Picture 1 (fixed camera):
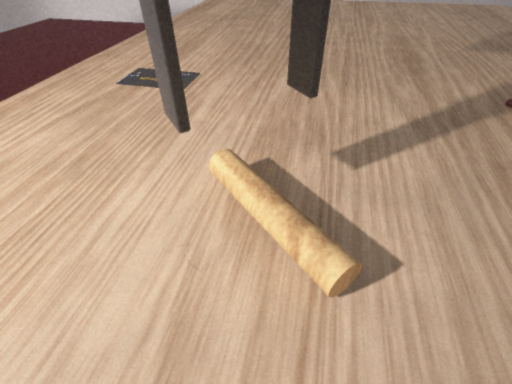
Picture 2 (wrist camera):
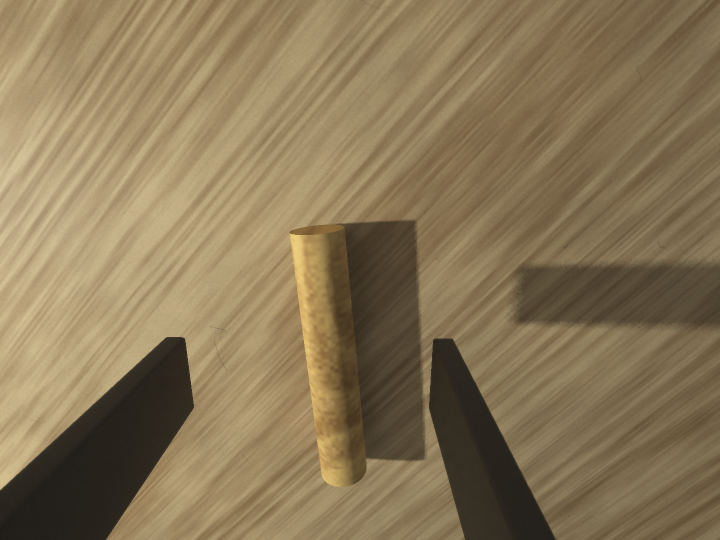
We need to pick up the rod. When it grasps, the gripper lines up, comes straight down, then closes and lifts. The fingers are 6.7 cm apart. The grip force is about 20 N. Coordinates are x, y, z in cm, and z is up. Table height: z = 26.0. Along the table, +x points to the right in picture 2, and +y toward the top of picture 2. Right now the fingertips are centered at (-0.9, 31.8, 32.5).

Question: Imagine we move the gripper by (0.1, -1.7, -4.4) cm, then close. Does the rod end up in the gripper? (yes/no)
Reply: no

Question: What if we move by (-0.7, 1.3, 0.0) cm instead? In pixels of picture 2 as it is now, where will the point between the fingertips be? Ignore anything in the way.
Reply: (284, 327)

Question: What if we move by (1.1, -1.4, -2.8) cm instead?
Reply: (352, 365)

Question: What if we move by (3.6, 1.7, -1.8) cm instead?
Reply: (431, 293)
